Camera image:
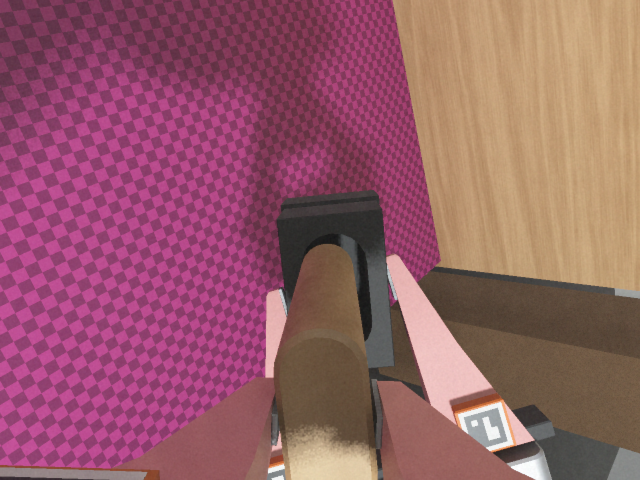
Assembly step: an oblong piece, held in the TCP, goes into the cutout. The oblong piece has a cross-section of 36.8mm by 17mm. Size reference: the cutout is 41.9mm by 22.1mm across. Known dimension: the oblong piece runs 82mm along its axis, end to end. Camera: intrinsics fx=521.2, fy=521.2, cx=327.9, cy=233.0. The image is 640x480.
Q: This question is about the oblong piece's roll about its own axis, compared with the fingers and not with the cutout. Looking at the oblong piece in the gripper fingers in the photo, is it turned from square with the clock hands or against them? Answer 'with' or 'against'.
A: against
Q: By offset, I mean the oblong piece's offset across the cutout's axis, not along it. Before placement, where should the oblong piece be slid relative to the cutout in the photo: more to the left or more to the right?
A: It should be slid more to the right.
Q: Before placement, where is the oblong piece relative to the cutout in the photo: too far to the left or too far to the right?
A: It's too far to the left.
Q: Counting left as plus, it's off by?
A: 2.2 mm
